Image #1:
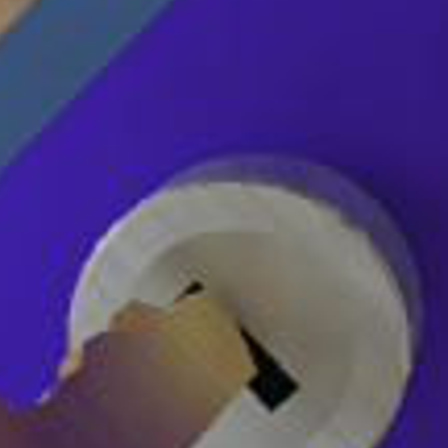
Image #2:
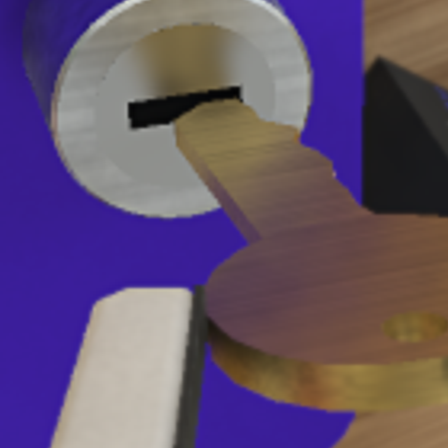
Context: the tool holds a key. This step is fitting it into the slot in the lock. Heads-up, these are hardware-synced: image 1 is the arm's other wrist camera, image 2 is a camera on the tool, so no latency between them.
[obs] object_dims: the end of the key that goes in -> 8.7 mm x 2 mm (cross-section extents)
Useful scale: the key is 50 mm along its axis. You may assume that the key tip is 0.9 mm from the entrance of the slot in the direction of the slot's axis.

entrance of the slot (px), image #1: (234, 346)
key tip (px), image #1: (209, 315)
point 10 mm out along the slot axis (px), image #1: (211, 378)
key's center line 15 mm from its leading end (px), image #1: (133, 394)
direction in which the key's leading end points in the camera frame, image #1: [0.41, -0.32, 0.86]
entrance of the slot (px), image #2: (185, 107)
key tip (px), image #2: (219, 112)
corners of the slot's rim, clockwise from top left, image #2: (127, 102), (241, 84), (242, 112), (129, 129)
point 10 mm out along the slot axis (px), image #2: (219, 172)
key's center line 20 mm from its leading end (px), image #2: (292, 200)
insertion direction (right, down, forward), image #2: [-0.34, -0.58, 0.74]
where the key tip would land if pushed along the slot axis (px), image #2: (216, 107)
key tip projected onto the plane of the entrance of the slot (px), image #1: (211, 312)

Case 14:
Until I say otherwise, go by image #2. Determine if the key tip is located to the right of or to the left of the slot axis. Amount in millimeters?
2 mm right

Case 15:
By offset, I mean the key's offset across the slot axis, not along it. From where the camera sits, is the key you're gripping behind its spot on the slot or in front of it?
Behind

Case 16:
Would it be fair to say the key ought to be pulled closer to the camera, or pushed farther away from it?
pulled

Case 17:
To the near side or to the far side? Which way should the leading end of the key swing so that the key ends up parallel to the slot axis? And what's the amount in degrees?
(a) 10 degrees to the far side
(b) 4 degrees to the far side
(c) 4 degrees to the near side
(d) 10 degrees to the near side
d

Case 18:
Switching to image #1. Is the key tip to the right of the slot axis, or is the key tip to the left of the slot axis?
left

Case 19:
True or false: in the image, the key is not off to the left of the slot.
False
